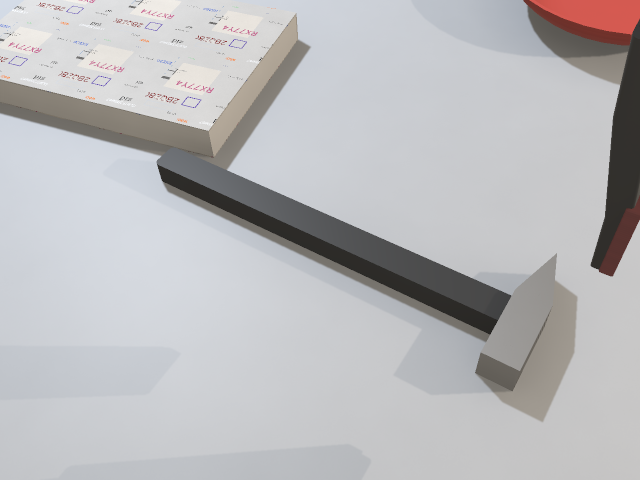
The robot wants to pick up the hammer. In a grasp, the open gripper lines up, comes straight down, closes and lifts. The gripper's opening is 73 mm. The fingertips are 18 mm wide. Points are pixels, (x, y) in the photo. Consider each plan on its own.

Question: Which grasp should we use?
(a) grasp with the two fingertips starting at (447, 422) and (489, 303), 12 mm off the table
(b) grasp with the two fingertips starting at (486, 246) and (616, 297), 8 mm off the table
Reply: (b)
